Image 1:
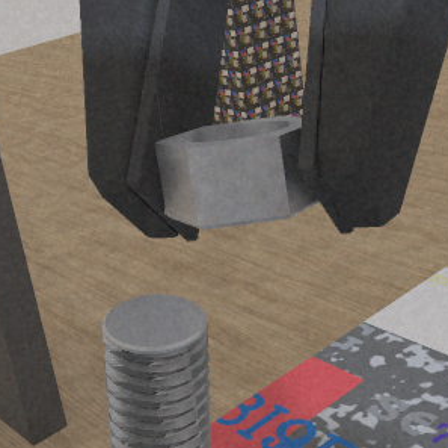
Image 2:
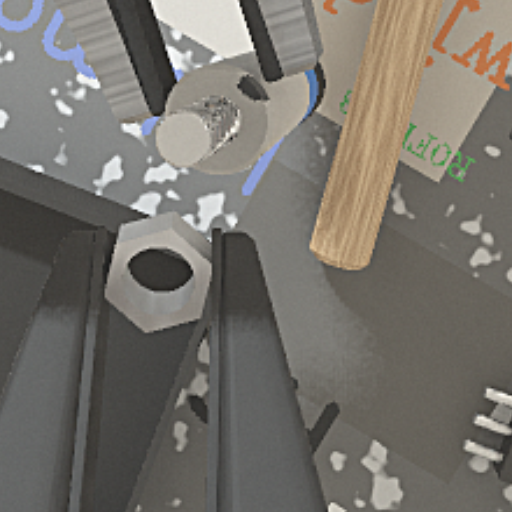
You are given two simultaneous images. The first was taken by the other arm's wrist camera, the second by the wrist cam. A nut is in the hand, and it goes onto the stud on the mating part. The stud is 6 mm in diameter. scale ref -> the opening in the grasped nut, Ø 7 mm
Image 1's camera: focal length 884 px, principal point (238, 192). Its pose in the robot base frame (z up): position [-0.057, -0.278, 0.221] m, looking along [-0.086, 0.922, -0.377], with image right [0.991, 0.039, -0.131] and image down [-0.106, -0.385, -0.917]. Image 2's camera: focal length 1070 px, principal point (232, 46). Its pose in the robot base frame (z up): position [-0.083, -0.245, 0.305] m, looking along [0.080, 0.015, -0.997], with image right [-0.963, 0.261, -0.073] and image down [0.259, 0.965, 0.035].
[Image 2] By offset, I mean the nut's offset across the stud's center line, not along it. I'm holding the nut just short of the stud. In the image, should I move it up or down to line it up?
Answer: up

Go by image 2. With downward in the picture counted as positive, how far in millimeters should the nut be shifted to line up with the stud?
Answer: -12 mm

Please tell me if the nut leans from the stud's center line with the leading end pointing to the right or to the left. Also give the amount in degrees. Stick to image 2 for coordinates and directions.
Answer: 11° left

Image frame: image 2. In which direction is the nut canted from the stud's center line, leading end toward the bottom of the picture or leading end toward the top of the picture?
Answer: Up

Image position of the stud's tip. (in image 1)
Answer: (154, 319)

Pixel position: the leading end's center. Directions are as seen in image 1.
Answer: (248, 207)

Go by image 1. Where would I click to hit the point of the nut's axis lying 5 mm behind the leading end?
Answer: (237, 132)

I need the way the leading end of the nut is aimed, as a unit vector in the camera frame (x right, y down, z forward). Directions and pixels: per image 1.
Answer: [0.15, 0.97, 0.20]

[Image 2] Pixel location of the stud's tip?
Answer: (182, 139)

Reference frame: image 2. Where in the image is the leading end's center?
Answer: (161, 260)

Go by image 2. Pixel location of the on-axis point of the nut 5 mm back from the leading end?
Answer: (158, 281)

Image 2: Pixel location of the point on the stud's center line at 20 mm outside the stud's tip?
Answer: (123, 172)

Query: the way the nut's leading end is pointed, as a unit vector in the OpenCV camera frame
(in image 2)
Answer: [0.00, -0.21, 0.98]

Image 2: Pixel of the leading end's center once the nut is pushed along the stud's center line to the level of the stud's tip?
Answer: (166, 256)

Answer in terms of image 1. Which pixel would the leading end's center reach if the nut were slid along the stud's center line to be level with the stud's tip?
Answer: (248, 230)

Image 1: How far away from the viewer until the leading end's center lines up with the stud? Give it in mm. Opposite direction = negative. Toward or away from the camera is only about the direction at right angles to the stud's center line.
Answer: -11

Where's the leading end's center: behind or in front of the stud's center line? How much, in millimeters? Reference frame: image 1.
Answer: 11 mm behind
